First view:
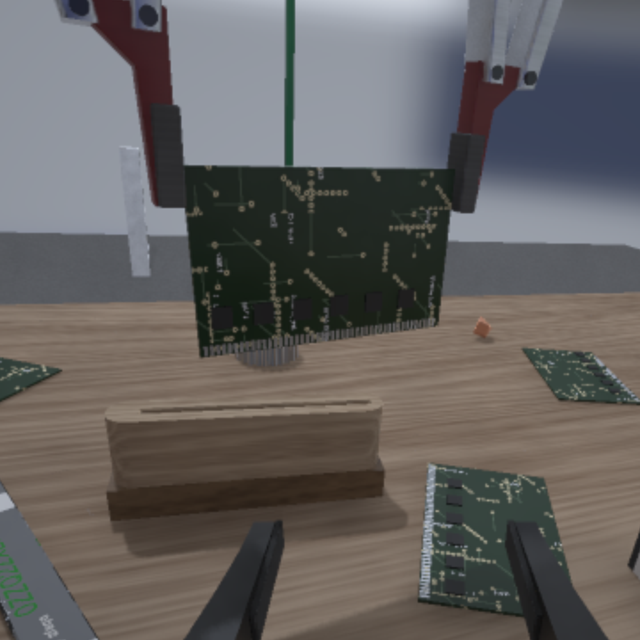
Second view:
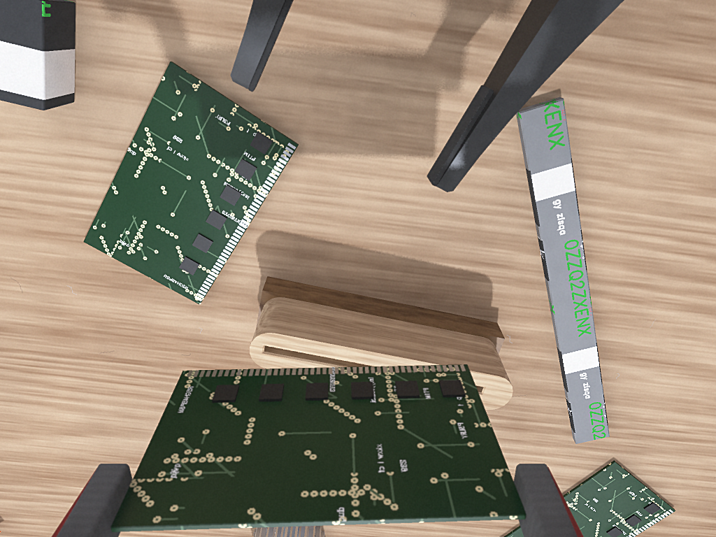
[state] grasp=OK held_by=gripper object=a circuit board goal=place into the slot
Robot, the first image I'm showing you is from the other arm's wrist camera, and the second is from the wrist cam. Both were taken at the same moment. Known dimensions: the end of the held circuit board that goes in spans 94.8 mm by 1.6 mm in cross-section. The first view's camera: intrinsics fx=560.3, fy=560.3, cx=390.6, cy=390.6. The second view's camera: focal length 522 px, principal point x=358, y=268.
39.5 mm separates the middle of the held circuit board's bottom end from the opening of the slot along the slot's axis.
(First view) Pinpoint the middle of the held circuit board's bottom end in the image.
x=330, y=340
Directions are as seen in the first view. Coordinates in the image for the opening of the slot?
x=261, y=406
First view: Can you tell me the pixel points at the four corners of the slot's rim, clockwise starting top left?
x=144, y=409, x=366, y=400, x=367, y=403, x=143, y=412
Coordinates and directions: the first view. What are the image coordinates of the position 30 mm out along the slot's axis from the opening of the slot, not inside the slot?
x=260, y=341
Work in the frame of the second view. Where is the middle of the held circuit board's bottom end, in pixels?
x=326, y=369
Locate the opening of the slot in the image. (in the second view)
x=375, y=370
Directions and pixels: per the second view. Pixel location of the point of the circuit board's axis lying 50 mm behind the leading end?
x=322, y=486
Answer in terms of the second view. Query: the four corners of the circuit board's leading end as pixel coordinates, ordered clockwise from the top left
x=190, y=369, x=460, y=364, x=459, y=368, x=191, y=373
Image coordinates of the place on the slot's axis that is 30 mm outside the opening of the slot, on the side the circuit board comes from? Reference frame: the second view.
x=378, y=418
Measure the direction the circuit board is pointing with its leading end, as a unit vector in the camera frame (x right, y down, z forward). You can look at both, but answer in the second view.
[-0.04, -0.41, 0.91]
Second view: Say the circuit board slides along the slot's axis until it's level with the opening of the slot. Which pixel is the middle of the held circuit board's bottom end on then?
x=331, y=310
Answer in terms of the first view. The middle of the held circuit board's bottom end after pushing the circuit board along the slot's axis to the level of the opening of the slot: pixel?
x=326, y=431
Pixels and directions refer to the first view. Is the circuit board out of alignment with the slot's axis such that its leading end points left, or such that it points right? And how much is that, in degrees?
right, 2 degrees
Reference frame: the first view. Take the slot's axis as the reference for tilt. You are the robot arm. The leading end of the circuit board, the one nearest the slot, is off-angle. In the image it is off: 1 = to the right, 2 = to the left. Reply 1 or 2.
1
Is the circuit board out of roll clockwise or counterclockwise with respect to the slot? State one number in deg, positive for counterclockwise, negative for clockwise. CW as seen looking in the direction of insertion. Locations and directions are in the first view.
13
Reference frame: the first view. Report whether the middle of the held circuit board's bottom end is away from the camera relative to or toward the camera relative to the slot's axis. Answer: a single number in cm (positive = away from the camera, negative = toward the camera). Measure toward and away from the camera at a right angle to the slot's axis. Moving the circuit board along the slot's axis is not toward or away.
-2.2
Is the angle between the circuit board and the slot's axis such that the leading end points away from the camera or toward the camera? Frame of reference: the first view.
away
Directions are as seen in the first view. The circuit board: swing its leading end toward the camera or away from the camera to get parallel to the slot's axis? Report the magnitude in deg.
toward, 2 degrees
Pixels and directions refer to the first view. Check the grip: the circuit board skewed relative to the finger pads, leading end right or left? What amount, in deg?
right, 2 degrees
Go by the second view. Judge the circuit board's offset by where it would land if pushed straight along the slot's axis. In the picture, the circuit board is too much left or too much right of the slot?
Too much left
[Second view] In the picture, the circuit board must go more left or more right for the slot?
More right
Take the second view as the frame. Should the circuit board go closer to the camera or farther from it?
Farther
